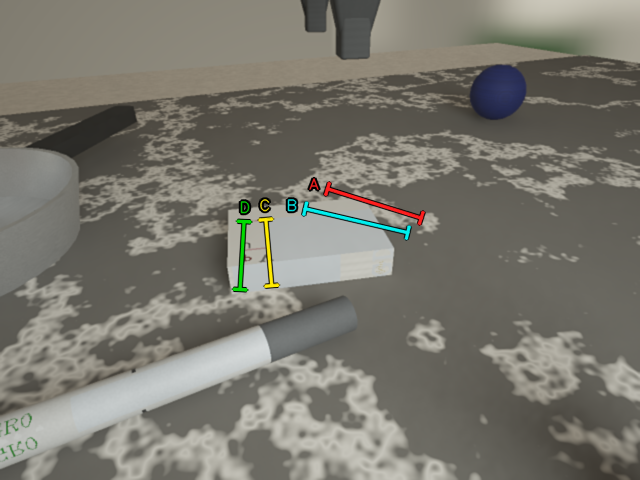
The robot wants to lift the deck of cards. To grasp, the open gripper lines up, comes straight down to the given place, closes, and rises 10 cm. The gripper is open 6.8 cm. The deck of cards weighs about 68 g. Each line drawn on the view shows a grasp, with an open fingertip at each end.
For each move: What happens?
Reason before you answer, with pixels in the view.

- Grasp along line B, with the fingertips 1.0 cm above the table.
Open fingertips: [305, 208] and [407, 232]
Way in: clear.
The fingers overlap it by 0.7 cm from their tips.
They meet a corner or a slope.
That's too steep for friction to hold.
Answer: It slips out as the fingers close.
